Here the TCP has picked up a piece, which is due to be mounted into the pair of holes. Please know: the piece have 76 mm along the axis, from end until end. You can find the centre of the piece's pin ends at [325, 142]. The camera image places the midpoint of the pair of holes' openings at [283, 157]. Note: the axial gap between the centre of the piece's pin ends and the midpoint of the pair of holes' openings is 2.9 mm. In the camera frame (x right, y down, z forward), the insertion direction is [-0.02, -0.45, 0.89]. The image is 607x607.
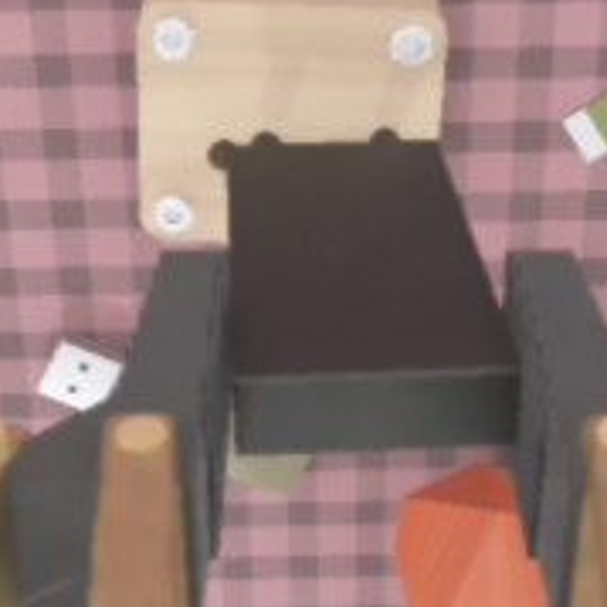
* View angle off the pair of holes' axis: 25°
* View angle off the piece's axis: 24°
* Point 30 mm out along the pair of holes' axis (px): [282, 245]
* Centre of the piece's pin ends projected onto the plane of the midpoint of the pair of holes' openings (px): [324, 135]

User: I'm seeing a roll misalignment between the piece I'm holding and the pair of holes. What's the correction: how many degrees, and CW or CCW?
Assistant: 2° CW

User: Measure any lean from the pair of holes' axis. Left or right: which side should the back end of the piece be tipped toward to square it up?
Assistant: Left

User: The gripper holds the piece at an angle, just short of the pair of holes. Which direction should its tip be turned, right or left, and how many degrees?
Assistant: Right, 3 degrees

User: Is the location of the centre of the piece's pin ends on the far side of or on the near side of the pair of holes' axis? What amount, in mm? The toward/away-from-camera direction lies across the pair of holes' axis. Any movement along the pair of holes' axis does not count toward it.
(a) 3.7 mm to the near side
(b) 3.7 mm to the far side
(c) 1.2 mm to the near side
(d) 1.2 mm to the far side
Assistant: a

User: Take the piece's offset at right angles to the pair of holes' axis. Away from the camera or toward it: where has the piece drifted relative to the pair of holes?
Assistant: Toward it
